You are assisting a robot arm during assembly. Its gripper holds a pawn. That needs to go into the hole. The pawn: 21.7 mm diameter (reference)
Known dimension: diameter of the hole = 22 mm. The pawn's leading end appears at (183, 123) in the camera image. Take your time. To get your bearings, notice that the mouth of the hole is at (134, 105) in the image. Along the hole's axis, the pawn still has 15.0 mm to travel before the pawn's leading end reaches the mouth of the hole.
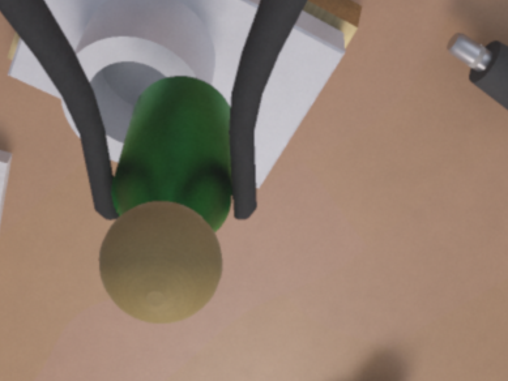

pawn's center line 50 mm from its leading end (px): (163, 250)
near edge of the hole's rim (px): (144, 63)
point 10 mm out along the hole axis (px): (127, 128)
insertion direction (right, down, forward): [0.01, -0.68, 0.74]
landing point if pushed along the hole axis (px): (191, 89)

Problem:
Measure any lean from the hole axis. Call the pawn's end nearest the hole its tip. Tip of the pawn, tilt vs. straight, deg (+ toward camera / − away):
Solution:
-7°

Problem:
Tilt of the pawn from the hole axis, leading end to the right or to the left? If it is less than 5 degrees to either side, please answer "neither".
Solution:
neither

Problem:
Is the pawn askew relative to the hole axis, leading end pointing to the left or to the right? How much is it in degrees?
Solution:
left, 1 degree

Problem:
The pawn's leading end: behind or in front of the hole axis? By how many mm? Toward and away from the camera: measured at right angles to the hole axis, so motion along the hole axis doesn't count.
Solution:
in front, 8.4 mm

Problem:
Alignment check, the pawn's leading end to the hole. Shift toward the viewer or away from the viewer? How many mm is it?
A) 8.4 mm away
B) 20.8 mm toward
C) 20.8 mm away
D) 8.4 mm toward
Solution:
A
